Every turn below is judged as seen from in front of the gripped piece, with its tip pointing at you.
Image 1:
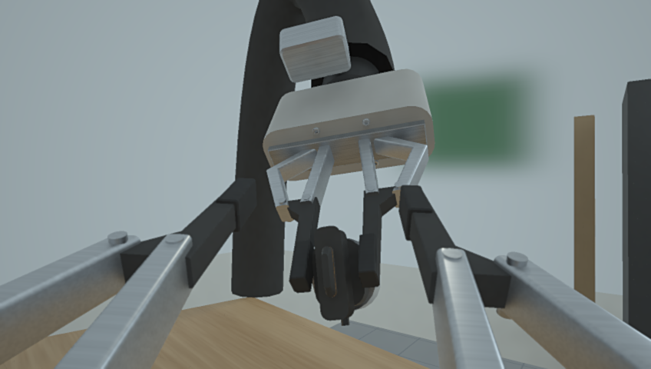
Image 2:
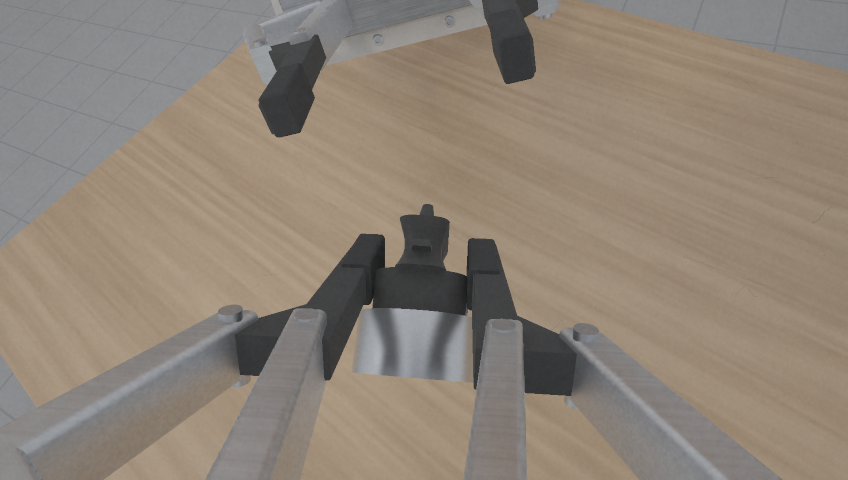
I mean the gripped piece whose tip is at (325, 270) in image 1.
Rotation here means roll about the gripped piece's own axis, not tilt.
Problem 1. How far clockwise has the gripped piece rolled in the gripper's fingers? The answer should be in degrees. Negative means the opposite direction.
-2

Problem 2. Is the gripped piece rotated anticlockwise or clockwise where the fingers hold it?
anticlockwise
